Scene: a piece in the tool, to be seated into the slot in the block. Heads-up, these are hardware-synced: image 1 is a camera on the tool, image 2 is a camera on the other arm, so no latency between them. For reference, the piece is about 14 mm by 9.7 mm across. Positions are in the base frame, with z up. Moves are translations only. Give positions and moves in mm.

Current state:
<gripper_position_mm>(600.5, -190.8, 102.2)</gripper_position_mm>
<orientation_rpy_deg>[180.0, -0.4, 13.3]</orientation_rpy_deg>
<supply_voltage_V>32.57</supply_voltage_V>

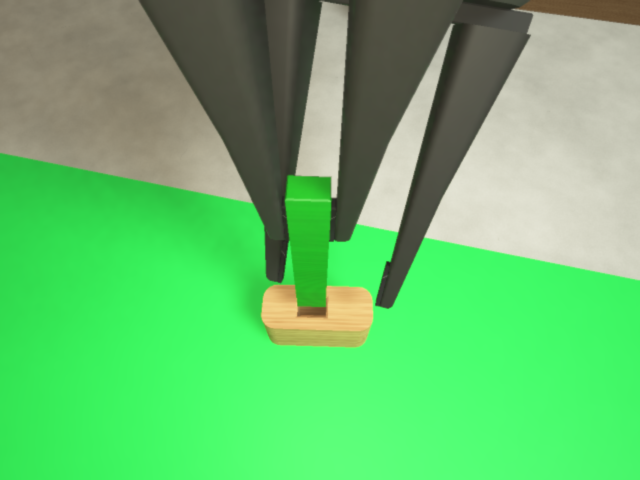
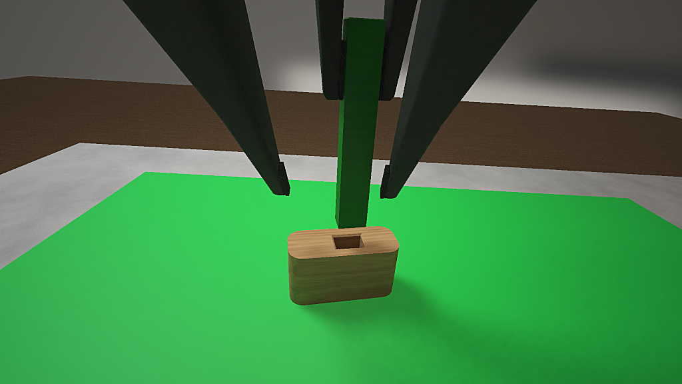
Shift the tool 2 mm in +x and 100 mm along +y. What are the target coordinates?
(602.5, -90.8, 102.2)
